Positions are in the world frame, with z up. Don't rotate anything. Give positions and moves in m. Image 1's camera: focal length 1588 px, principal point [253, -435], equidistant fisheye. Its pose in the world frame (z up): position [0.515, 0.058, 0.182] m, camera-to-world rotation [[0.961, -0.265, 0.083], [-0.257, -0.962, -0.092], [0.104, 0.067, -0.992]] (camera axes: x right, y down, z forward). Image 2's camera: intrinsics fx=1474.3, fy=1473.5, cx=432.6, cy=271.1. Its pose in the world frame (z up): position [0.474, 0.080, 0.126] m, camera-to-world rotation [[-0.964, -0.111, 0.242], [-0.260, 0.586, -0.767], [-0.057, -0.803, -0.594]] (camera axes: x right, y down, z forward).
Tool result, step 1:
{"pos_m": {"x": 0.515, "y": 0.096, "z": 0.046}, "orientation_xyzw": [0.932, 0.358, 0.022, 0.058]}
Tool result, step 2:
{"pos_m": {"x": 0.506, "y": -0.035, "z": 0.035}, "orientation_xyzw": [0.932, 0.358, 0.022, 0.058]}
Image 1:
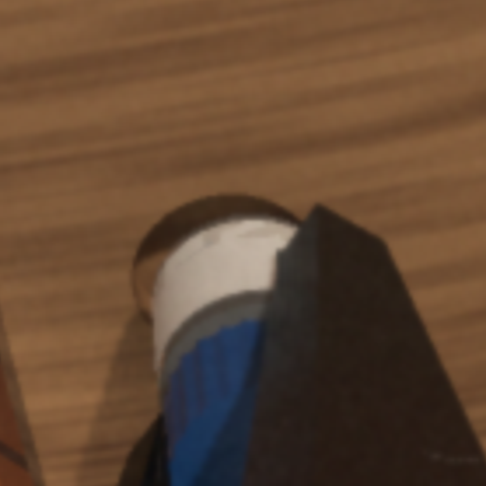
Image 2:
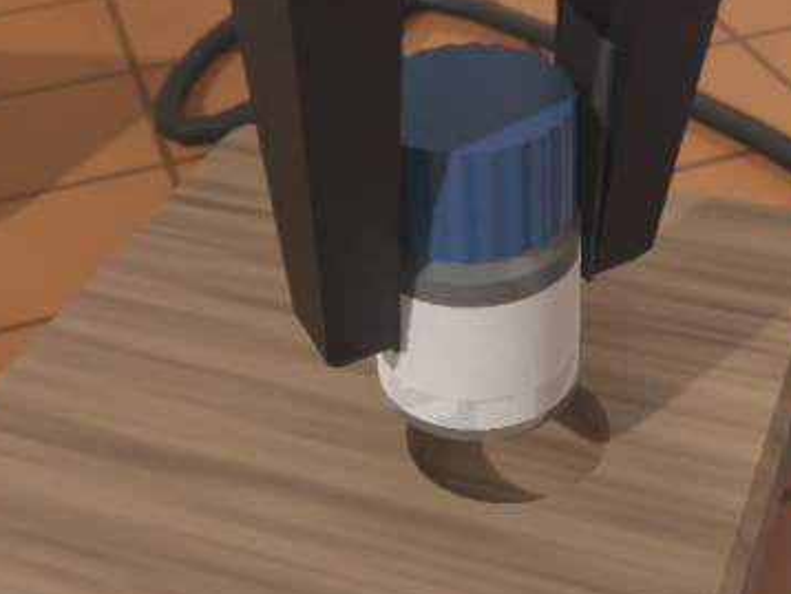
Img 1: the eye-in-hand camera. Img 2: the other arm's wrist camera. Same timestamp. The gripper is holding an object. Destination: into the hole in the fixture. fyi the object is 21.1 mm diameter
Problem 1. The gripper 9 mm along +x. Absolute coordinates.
{"x": 0.515, "y": -0.035, "z": 0.035}
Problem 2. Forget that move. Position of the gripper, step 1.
{"x": 0.515, "y": 0.096, "z": 0.046}
